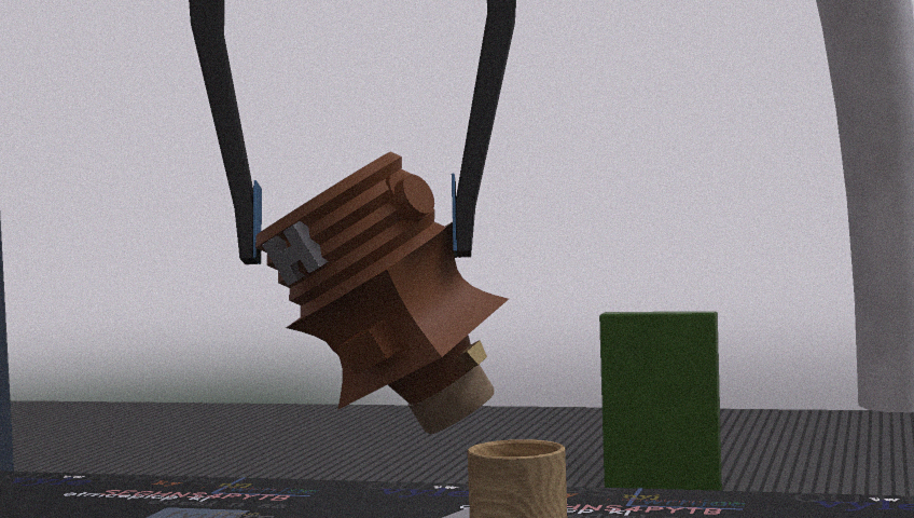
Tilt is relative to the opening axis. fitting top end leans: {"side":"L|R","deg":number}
{"side":"L","deg":29.8}

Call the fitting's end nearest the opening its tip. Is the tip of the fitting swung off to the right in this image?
Yes.

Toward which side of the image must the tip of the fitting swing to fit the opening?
Left

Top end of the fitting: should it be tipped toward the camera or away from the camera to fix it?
away

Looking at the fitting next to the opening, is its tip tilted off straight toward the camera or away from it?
Its tip is tilted off away from the camera.

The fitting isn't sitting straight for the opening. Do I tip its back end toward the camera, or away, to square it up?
Away

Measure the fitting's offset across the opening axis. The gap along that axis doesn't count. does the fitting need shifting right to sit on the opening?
yes

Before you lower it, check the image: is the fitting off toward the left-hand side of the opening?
Yes
